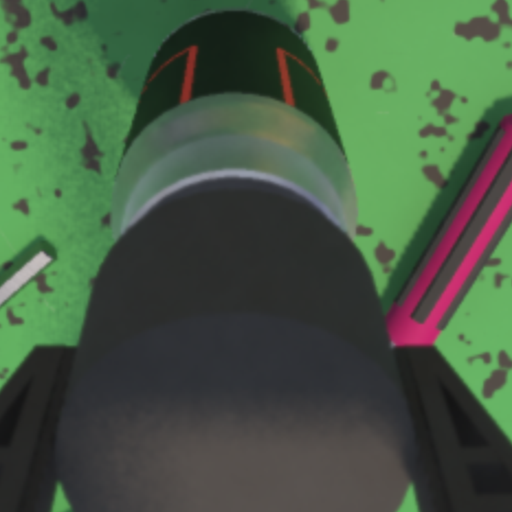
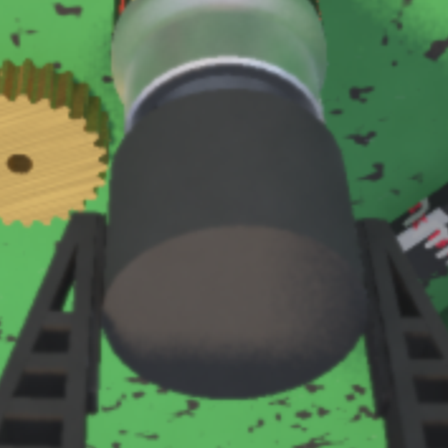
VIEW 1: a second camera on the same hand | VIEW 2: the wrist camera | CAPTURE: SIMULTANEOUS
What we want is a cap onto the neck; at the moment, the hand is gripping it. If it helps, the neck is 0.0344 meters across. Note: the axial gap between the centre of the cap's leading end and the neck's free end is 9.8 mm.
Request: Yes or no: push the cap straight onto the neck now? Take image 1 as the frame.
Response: Yes. It's lined up and straight, so slide it straight on.
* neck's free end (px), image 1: (234, 284)
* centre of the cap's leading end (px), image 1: (234, 321)
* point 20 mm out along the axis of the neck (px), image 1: (234, 364)
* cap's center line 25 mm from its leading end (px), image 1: (235, 440)
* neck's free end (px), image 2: (225, 142)
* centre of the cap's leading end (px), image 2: (227, 181)
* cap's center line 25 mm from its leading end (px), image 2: (234, 297)
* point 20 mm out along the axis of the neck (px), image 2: (230, 225)
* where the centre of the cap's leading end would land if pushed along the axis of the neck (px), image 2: (225, 142)
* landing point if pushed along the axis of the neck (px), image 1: (234, 285)
